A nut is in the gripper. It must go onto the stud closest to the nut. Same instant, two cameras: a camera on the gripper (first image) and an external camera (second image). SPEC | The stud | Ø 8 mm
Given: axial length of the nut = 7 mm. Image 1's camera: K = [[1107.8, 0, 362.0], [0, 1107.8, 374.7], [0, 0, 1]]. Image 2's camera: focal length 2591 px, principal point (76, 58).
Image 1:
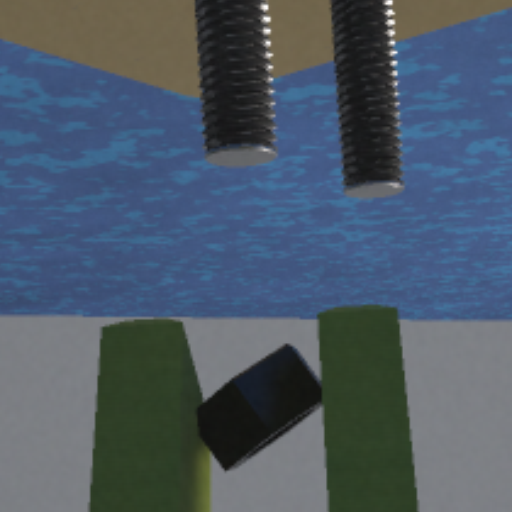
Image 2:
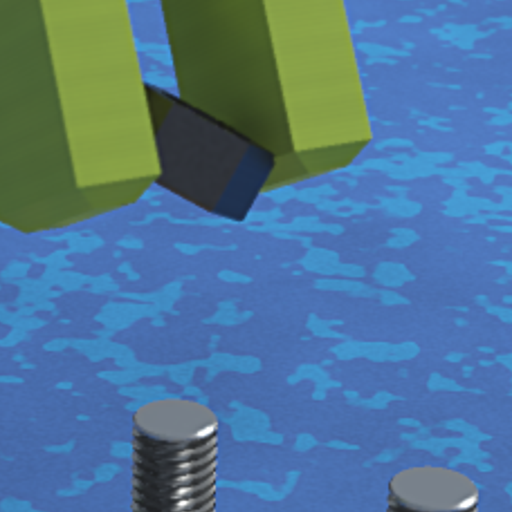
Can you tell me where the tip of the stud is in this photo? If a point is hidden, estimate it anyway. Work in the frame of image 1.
(241, 158)

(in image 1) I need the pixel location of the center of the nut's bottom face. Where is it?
(242, 380)

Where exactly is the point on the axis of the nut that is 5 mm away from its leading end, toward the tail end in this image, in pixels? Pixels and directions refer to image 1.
(270, 419)

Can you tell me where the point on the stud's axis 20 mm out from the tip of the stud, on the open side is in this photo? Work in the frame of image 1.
(252, 347)

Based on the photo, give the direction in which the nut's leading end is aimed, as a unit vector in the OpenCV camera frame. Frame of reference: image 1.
[-0.59, -0.81, 0.05]

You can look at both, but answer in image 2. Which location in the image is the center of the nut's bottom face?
(168, 183)

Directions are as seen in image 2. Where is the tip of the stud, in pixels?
(174, 417)

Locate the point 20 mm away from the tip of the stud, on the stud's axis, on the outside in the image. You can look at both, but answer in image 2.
(179, 215)

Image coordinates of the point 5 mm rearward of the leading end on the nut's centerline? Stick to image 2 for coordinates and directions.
(195, 134)

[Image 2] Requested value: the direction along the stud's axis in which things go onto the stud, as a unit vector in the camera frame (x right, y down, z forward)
[-0.01, 0.94, 0.33]

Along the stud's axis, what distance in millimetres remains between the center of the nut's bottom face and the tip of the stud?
23 mm

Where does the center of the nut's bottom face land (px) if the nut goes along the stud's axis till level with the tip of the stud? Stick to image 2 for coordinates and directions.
(163, 421)

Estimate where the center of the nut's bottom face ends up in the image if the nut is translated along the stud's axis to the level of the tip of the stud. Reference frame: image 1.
(228, 159)

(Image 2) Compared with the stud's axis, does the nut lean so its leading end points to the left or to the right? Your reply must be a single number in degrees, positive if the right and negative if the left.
-28

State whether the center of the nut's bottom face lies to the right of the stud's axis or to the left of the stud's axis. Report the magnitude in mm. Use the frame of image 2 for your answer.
Left, 1 mm

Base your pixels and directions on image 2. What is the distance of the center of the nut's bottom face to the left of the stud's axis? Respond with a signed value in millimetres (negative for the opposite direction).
1

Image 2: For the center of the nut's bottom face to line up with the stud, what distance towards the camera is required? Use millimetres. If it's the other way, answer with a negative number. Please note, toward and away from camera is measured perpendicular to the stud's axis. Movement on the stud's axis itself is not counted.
-1

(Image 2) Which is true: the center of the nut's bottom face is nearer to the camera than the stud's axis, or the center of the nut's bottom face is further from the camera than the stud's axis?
Nearer

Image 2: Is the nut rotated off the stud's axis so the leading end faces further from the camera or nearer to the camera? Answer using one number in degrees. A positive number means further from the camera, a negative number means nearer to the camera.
-17
